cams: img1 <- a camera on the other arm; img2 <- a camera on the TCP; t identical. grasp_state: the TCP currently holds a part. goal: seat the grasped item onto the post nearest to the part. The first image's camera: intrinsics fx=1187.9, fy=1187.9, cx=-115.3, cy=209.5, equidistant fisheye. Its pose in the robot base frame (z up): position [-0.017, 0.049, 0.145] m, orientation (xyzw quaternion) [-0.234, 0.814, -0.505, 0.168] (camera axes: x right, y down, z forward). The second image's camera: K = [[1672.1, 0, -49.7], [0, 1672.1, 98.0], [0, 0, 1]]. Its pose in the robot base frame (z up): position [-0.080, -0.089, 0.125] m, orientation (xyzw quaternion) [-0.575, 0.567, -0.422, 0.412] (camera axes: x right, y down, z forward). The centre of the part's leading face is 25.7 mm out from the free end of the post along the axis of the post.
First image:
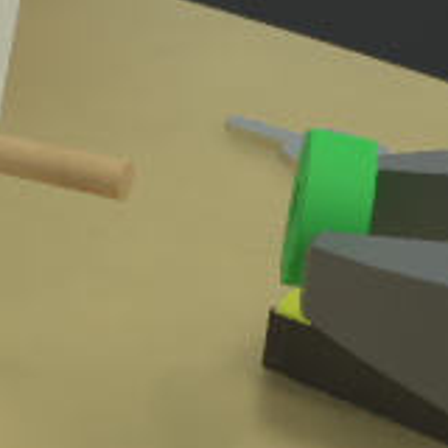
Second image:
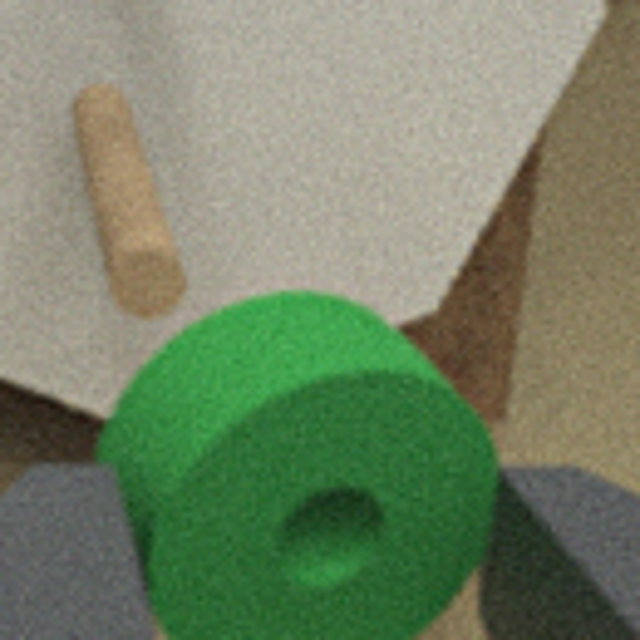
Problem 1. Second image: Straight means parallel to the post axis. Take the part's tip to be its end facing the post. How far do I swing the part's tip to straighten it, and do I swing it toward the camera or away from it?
9.9°, away from the camera

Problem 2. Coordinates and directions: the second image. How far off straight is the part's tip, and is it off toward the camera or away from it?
9.9°, toward the camera

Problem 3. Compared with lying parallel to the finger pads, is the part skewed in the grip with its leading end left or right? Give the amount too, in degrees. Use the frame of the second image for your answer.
Left, 15.1°

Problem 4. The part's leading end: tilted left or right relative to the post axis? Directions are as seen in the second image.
Left

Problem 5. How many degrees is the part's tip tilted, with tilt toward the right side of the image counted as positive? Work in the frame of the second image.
-12.7°

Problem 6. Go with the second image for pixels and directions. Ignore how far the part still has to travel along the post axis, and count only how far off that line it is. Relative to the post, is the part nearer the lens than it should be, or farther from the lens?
Farther

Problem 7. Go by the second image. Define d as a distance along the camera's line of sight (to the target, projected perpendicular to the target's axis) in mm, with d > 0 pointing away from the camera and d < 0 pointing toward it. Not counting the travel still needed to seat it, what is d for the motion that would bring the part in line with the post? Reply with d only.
-2
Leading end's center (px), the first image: (294, 206)
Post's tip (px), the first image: (126, 181)
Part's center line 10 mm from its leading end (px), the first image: (359, 218)
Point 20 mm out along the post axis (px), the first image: (250, 209)
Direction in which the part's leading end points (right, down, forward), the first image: [-0.95, -0.18, 0.26]
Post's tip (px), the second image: (148, 284)
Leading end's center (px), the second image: (260, 445)
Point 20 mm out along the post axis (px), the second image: (180, 402)
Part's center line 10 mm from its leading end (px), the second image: (329, 536)
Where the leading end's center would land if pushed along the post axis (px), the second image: (204, 286)
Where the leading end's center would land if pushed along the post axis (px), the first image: (137, 171)
